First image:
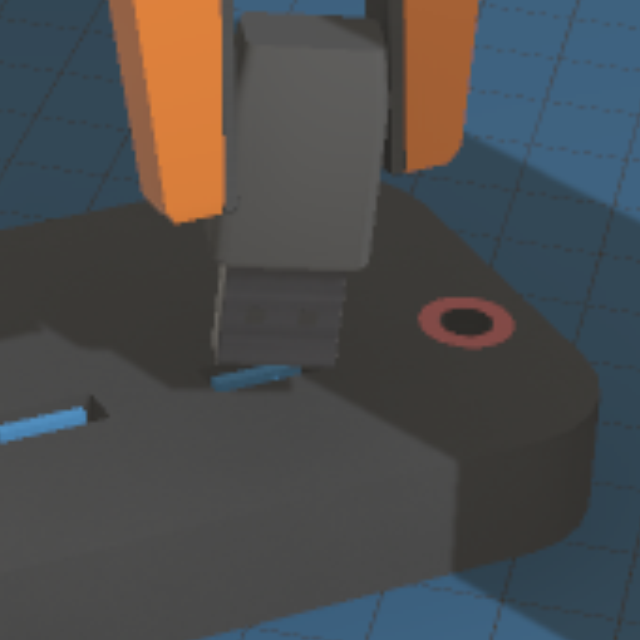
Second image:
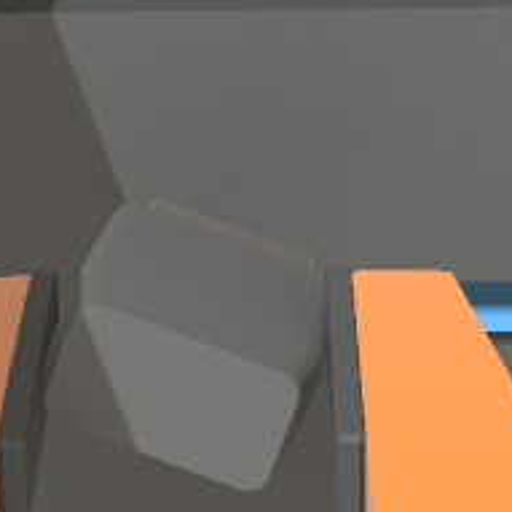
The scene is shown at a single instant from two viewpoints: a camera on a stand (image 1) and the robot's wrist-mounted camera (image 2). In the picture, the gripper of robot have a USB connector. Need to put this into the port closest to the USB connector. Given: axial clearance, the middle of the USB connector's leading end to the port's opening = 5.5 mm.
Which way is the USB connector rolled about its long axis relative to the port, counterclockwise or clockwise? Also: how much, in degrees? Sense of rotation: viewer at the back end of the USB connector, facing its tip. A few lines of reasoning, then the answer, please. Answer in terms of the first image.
Across its tip, its midline runs from (213, 352) to (332, 357)
Matched to the port, that would run from (219, 364) to (325, 346)
So it's rolled about 21° clockwise
=> Clockwise, 21°

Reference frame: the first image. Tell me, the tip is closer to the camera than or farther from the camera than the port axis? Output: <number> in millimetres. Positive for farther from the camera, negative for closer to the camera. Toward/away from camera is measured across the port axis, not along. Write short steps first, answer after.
The first image: tip at (273, 355), port at (261, 368)
The second image: tip at (225, 254), port at (201, 317)
Let g be the gap along the axis, d the offset away from the first image's camera, and s the offset to the right in the first image
s ≈ 1.1 mm
In the first image it looks 1.4 mm out along the axis: 0.85 g + 0.53 d = 1.4
In the second image it looks -4.6 mm out along the axis: 0.26 g + 0.91 d - 0.32 s = -4.6
Solving: g = 5.5 mm, d = -6.3 mm
=> -6.3

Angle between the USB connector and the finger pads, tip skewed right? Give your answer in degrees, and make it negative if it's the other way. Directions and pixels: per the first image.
-4

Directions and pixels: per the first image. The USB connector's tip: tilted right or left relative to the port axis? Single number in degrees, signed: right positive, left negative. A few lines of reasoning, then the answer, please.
Tip at (273, 355)
30 mm back along its center line: (306, 86)
If it were straight, that would be at (291, 88)
The difference has a component of 14.8 px right
At about 10.27 px/mm, that's 14.8 / 10.27 = 1.4 mm
Its back end leans asin(1.4 / 30) = 3° that way, so its tip points left
=> -3

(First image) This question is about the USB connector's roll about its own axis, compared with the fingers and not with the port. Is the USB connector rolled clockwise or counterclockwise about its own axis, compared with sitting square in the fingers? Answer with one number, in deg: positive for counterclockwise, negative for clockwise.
-21

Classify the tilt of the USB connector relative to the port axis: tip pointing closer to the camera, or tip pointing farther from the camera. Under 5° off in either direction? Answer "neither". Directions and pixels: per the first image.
neither

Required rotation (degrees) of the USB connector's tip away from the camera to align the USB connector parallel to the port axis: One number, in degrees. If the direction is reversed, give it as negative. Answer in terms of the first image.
1
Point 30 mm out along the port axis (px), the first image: (278, 107)
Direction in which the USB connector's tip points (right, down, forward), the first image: [-0.11, 0.93, 0.34]
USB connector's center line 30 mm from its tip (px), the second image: (182, 369)
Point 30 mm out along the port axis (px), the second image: (181, 439)
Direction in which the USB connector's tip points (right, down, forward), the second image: [0.05, -0.21, 0.98]
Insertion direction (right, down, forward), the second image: [-0.01, -0.22, 0.98]
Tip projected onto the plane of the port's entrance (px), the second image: (227, 237)
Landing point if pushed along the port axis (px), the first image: (270, 402)

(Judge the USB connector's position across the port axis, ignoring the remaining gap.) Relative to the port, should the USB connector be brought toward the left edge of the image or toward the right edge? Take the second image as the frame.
It should be brought toward the left edge.
